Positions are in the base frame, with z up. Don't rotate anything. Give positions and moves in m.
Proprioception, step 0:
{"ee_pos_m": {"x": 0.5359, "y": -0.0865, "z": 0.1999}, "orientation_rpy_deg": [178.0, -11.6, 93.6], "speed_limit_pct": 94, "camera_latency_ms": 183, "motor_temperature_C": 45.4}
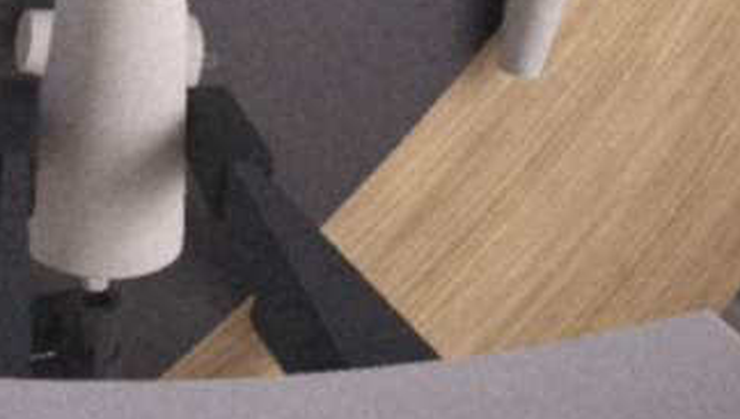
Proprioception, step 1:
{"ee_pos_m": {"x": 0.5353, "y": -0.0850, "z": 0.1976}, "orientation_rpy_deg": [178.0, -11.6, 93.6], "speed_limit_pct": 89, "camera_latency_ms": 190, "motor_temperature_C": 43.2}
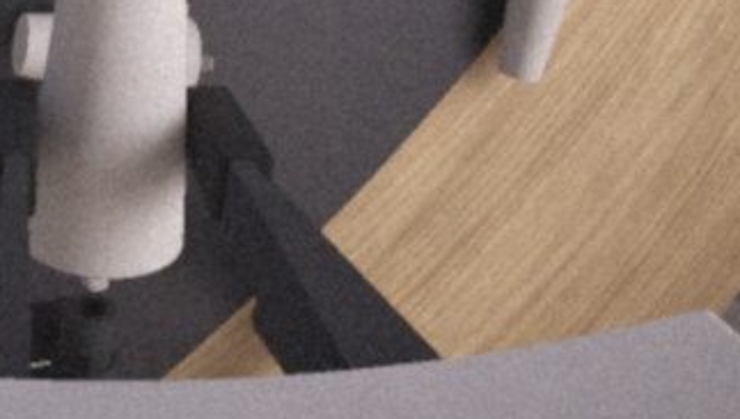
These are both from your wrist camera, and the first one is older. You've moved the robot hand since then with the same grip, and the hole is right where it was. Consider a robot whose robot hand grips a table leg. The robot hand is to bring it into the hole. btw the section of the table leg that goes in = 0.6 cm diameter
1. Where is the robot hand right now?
{"x": 0.5353, "y": -0.0850, "z": 0.1976}
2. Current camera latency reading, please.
190 ms
